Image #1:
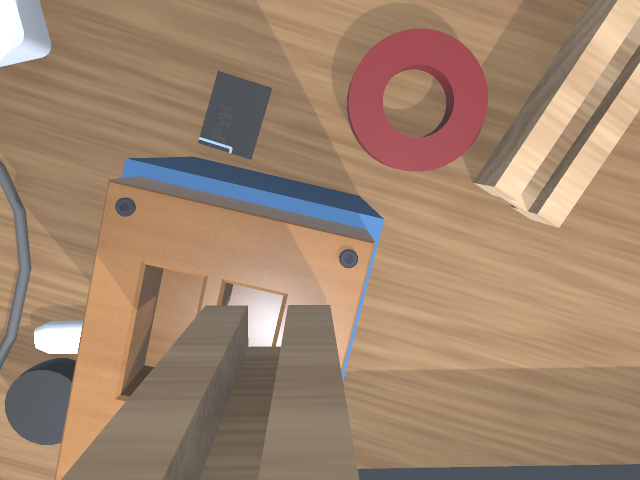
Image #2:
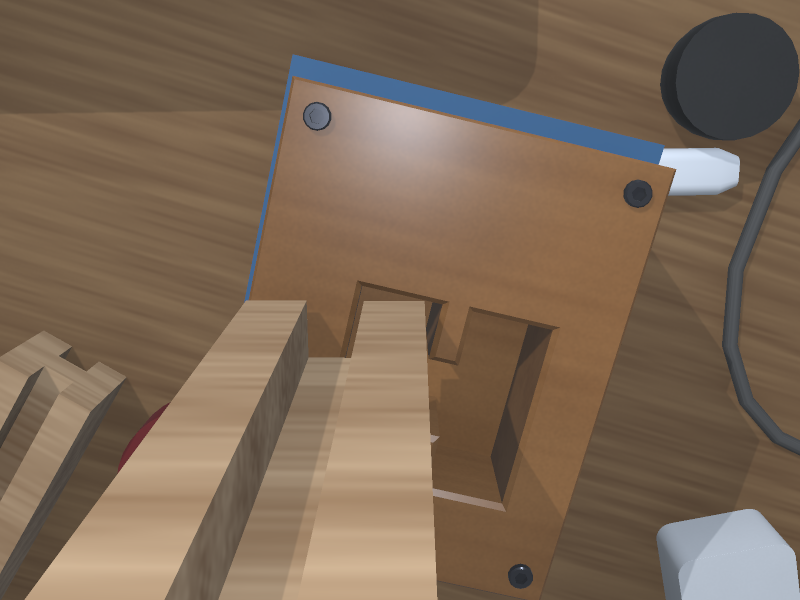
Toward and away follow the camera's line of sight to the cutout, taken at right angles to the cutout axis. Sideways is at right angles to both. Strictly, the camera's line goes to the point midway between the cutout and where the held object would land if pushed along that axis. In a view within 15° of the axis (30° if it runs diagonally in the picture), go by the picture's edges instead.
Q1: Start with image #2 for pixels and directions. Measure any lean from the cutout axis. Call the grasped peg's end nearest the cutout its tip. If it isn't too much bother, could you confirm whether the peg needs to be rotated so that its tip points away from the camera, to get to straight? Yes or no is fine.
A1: Yes
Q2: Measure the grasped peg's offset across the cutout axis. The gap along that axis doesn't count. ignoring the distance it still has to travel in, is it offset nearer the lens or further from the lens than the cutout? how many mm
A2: nearer the lens, 3 mm
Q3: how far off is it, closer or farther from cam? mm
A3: closer, 3 mm
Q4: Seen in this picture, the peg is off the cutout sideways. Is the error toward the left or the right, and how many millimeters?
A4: Toward the left, 18 mm
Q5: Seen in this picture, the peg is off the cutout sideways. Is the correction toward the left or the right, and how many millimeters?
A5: Toward the right, 18 mm
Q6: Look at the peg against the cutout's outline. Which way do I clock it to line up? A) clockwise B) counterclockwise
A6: A
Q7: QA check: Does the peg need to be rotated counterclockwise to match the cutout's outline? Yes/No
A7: No
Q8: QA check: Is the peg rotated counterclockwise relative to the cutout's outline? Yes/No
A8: Yes
